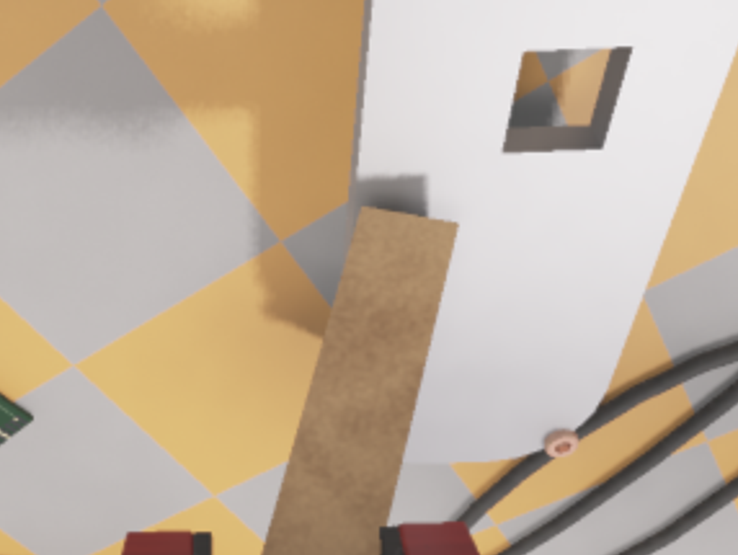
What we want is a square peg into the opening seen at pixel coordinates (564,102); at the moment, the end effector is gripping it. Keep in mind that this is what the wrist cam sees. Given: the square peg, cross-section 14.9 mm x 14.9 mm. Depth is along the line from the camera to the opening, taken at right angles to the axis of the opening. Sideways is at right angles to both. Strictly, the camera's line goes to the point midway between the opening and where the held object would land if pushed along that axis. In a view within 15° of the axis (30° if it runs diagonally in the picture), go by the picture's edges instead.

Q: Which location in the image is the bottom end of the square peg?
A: (405,242)
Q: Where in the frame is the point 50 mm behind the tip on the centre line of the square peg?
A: (331,524)
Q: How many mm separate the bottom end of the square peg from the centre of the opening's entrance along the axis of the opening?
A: 4 mm
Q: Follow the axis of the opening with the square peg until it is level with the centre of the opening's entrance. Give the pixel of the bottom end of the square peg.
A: (402,228)
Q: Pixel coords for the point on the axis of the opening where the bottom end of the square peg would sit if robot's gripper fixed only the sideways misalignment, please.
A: (571,116)
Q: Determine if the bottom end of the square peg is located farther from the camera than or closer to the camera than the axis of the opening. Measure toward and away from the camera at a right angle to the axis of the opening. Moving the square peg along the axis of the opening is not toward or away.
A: farther
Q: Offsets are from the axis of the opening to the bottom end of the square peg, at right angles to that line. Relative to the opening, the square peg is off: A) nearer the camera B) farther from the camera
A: B
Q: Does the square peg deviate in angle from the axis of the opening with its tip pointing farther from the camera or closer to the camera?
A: closer
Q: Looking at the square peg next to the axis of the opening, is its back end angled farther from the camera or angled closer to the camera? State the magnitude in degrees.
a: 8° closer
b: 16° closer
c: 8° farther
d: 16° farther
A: c
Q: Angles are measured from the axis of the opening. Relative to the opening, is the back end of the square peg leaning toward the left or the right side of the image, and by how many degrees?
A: Toward the left side, 24 degrees
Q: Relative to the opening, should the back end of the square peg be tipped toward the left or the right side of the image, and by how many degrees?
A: Toward the right side, 24 degrees
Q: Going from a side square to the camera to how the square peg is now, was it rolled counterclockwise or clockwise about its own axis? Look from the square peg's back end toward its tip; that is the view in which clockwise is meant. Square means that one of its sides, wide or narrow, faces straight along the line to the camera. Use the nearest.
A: counterclockwise
